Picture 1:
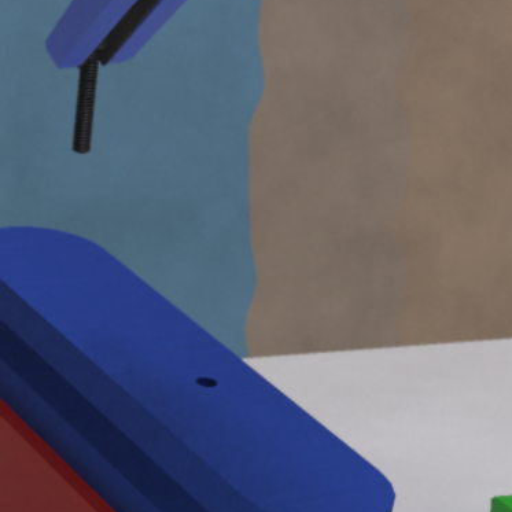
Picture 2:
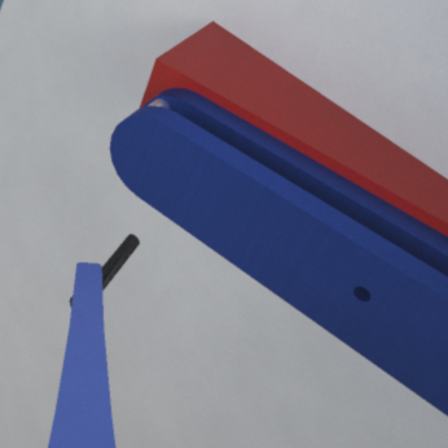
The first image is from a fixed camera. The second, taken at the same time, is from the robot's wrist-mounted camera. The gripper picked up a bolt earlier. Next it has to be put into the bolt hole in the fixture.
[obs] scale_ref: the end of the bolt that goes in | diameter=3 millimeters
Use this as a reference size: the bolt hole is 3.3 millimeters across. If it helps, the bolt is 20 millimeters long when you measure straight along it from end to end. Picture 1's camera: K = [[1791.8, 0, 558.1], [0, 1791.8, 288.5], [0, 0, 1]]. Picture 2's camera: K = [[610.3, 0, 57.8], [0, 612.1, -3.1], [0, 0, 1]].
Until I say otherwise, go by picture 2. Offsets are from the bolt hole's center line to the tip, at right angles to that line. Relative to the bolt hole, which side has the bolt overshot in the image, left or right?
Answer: Left
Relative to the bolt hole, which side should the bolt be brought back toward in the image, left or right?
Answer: Right
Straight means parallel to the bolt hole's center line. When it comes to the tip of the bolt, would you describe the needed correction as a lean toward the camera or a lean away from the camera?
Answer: Away
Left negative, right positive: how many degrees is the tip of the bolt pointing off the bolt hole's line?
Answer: -3°
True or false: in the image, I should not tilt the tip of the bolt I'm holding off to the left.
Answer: True
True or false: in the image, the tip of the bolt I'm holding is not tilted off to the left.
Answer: False
